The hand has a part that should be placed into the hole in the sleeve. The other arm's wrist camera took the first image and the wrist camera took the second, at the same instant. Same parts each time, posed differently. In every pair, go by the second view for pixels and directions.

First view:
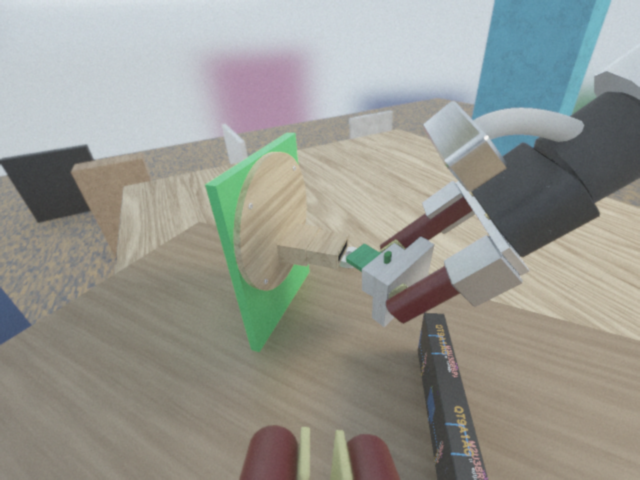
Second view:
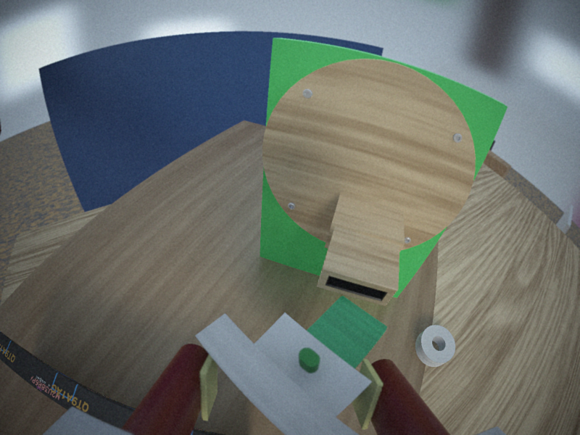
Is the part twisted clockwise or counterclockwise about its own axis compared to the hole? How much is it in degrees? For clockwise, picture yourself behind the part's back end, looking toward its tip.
8° counterclockwise
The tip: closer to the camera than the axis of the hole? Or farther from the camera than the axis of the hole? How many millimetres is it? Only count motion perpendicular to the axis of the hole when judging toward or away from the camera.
4.8 mm farther
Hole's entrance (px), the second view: [356, 289]
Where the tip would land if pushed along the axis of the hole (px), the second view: [366, 296]

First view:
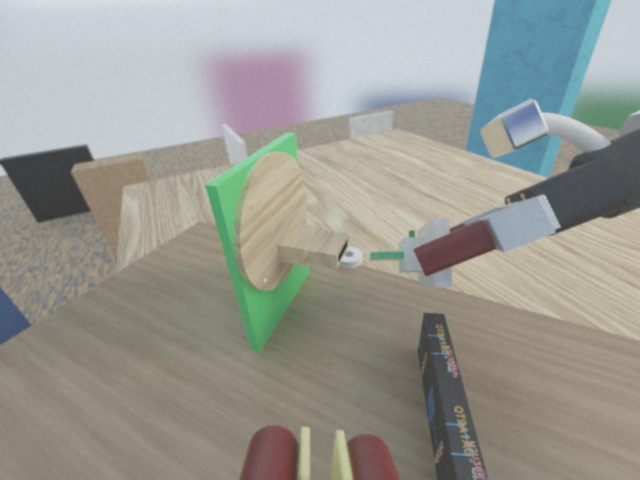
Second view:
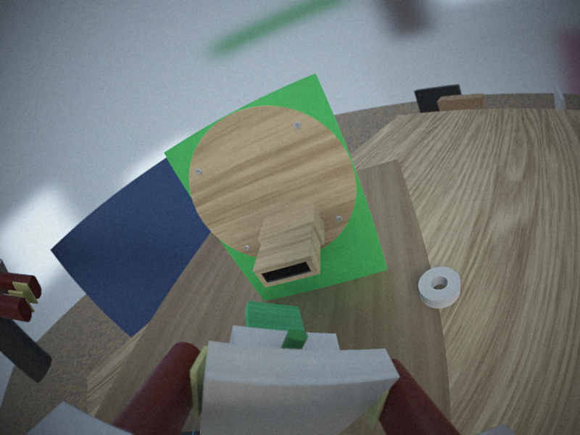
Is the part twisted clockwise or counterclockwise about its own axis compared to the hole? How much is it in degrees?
41° clockwise
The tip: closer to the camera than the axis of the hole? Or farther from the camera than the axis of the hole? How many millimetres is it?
0.6 mm farther
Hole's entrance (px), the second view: [285, 272]
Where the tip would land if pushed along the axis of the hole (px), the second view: [279, 272]

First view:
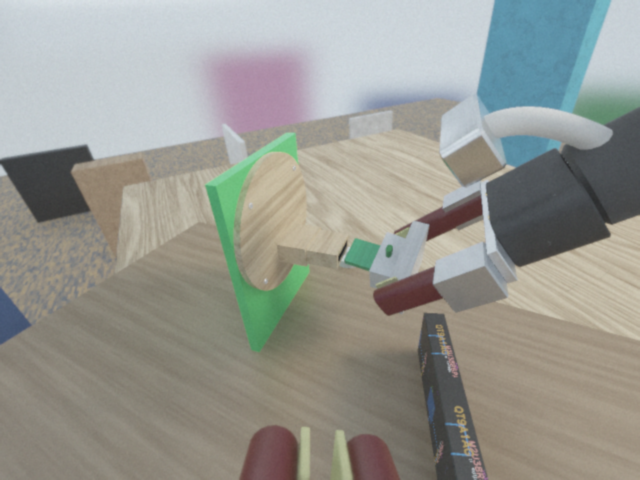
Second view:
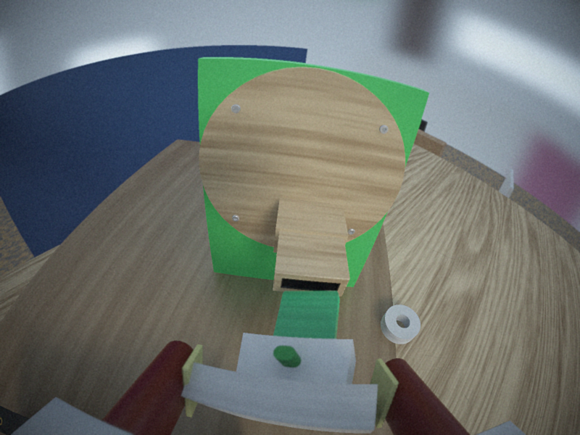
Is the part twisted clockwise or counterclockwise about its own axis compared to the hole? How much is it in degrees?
21° counterclockwise
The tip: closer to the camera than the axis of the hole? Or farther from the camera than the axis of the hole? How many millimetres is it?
1.9 mm closer
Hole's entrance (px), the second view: [310, 285]
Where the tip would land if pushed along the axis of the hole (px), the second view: [311, 283]
